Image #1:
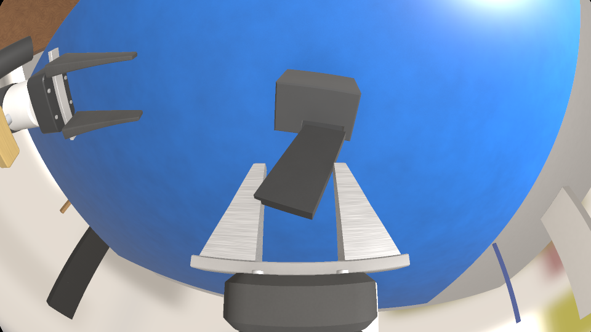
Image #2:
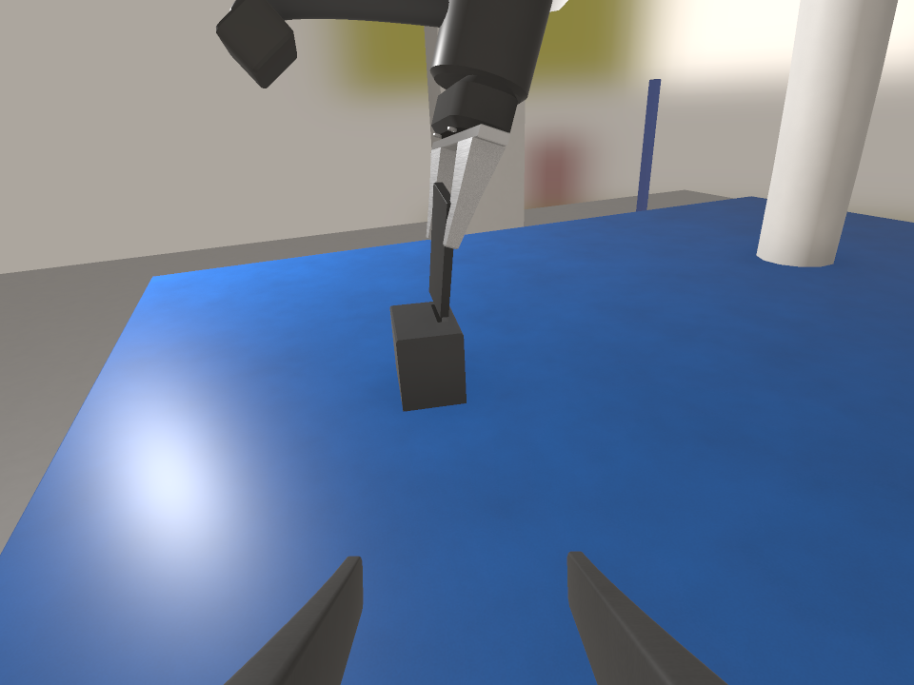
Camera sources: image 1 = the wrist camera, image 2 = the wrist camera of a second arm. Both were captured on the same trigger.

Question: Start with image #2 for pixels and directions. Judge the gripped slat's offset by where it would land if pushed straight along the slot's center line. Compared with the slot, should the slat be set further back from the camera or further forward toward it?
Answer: Further forward
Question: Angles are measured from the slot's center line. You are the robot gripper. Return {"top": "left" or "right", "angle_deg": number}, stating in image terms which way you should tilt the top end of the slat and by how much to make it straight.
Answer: {"top": "left", "angle_deg": 6}
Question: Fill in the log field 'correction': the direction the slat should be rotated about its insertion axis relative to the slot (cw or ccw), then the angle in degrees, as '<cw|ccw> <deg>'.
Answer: cw 6
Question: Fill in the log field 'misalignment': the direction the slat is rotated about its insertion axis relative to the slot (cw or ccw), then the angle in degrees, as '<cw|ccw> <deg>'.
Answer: ccw 6
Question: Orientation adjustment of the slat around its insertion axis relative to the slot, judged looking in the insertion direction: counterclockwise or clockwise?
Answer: clockwise
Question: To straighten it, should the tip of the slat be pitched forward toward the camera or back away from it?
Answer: The tip should be pitched forward toward the camera.
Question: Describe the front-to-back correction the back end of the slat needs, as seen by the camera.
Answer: Leaning away from the camera
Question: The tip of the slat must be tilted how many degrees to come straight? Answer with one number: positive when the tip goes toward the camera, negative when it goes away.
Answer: +13°
